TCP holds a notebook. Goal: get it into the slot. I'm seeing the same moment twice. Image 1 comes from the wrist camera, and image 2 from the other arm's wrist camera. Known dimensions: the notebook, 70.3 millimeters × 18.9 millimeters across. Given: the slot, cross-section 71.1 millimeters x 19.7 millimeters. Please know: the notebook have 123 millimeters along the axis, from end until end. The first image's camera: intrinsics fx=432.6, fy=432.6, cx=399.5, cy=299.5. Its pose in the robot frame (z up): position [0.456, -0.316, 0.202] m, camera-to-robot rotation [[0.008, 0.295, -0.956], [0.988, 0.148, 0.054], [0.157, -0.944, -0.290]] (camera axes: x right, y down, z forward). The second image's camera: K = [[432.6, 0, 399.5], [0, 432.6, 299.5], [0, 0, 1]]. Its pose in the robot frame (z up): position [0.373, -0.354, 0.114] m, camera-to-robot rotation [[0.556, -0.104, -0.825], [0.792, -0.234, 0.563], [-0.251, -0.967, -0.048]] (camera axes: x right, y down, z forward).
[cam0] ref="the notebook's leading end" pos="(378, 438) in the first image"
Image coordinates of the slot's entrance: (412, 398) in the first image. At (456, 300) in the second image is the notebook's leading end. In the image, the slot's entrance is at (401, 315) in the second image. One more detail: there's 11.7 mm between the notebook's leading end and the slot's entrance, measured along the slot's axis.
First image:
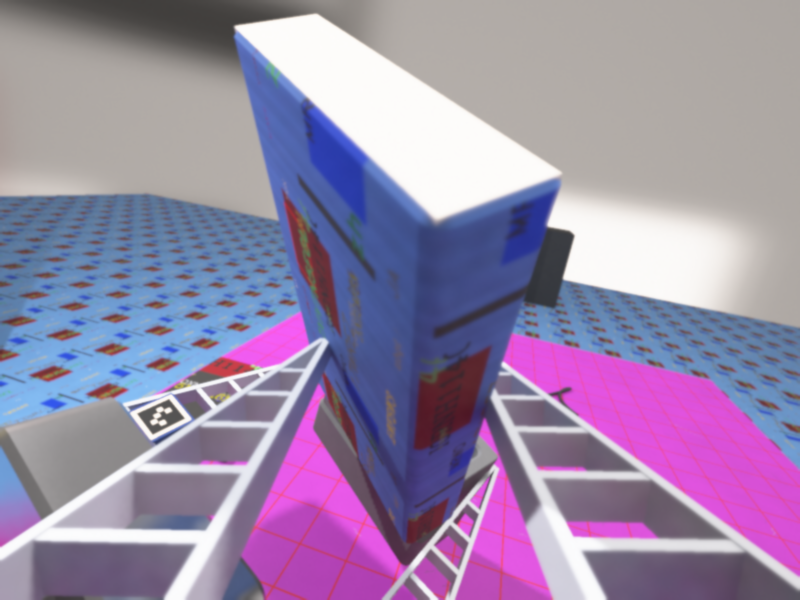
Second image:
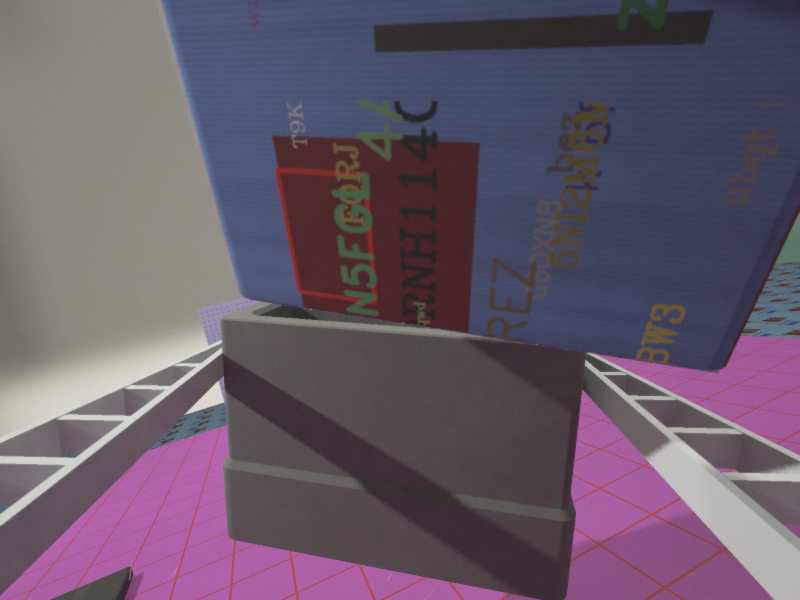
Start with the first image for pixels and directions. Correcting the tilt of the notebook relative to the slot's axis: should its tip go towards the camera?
yes

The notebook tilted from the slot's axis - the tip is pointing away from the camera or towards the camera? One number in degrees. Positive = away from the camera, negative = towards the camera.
18

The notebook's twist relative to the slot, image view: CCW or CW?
CW

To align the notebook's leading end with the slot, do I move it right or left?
right

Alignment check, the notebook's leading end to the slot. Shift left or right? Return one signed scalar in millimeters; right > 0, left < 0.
6.2

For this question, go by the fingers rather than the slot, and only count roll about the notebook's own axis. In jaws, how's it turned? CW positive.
-31°

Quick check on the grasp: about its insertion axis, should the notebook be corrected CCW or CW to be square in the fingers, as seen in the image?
CW

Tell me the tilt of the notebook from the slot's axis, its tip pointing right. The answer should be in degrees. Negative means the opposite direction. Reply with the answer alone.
10

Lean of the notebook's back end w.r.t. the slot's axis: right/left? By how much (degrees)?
left, 10°

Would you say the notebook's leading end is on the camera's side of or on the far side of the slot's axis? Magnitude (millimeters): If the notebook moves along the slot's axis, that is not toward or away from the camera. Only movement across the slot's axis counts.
camera's side, 38.5 mm

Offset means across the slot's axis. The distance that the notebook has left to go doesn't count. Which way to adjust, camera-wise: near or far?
Far.
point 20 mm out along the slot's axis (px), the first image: (426, 366)
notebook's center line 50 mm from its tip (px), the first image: (373, 359)
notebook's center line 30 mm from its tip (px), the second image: (464, 93)
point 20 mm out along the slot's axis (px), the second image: (402, 234)
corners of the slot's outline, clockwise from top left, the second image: (251, 313), (288, 298), (544, 316), (555, 336)
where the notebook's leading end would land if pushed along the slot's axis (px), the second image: (453, 369)
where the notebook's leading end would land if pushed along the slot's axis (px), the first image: (370, 458)

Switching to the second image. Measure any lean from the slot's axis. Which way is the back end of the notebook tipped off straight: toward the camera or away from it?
The back end is tipped toward the camera.

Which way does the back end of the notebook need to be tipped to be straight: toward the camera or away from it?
The back end needs to be tipped away from the camera.
